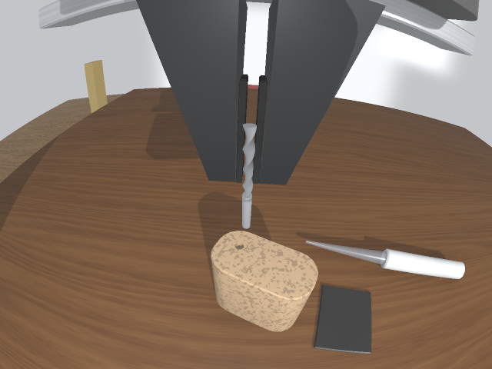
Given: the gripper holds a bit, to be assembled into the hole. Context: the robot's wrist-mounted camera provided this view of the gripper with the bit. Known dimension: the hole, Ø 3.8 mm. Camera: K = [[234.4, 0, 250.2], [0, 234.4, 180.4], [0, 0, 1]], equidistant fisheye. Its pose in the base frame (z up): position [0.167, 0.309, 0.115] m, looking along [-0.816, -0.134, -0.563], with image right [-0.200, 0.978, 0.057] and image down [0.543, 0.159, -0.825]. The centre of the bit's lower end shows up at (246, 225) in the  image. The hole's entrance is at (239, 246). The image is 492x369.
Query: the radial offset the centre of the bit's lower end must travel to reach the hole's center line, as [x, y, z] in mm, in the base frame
[0.9, -2.2, 0.0]

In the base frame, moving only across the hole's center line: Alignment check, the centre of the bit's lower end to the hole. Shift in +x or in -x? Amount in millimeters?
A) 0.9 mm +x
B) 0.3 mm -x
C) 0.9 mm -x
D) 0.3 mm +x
A

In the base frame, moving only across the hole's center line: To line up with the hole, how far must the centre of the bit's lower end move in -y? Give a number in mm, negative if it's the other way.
2.2

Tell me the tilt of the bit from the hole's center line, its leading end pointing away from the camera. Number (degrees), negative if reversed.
20

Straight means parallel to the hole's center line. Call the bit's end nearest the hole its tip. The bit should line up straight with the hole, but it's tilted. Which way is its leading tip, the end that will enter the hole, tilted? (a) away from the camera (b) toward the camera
a

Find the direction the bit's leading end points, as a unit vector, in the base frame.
[-0.35, -0.05, -0.94]

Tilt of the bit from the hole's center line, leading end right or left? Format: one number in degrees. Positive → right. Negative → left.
1

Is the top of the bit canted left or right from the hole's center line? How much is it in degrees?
left, 1°

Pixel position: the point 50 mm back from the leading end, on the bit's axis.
(249, 128)

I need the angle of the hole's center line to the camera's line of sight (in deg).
40°

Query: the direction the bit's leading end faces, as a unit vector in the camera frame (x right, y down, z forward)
[-0.03, 0.58, 0.82]

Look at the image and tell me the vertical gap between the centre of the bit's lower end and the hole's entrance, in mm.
12.3 mm

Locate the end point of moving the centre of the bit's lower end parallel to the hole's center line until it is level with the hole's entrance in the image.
(244, 245)

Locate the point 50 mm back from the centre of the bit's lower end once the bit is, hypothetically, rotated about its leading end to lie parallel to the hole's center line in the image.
(254, 95)
